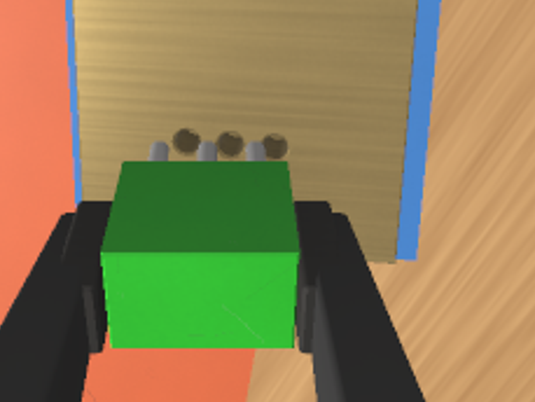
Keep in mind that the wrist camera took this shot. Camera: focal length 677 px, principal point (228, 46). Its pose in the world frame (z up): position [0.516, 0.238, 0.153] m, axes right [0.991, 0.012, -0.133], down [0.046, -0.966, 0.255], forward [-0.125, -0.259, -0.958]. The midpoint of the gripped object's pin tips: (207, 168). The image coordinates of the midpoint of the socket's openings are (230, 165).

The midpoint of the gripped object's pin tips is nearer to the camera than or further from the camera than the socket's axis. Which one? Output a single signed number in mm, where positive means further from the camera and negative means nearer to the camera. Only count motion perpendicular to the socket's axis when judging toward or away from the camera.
-2.3

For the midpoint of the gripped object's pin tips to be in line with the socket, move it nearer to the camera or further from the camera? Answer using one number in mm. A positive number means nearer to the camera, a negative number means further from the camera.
-2.3

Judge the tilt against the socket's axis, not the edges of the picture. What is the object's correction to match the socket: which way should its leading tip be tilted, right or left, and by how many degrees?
Right, 10.3 degrees

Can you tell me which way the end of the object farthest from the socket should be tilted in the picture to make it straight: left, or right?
Left

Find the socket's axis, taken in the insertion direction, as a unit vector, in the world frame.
[0.00, 0.00, -1.00]

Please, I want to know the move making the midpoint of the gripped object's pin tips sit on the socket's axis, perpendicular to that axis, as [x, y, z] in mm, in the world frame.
[2.8, -3.2, 0.0]

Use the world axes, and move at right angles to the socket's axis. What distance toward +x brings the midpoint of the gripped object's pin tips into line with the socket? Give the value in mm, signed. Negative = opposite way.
2.8

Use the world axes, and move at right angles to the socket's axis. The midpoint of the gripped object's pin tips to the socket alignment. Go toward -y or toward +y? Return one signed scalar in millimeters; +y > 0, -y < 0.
-3.2

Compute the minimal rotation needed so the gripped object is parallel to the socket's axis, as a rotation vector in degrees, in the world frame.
[-10, -8, 0]

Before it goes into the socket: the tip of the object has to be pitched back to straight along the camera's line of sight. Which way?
Away from the lens

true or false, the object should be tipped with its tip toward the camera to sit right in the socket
false
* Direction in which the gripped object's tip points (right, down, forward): [0.00, -0.43, 0.90]
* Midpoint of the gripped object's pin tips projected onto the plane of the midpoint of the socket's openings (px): (215, 148)
